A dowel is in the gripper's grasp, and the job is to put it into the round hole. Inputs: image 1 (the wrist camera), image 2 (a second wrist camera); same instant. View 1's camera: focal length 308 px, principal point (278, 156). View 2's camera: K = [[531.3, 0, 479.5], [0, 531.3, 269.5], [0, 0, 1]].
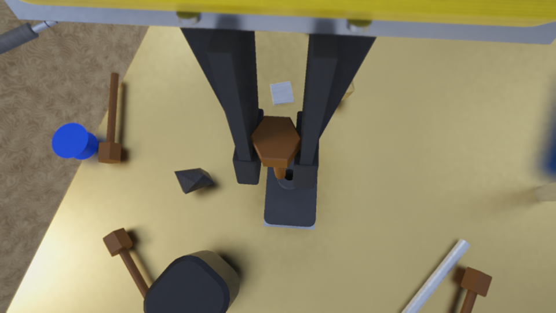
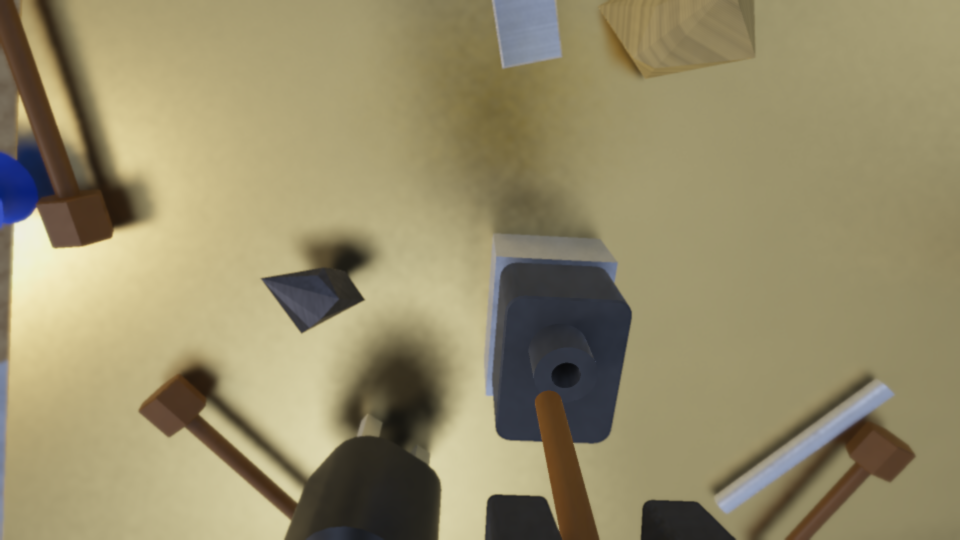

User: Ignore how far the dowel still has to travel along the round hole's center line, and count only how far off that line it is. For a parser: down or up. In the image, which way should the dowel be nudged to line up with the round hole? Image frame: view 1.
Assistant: up
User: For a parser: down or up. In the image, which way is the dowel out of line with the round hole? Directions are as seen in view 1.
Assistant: down
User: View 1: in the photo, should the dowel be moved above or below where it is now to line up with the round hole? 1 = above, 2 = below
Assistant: 1
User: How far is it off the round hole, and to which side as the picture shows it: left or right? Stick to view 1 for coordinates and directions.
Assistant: 5 mm to the left
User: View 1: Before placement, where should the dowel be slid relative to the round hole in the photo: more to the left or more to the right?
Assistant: It should be slid more to the right.
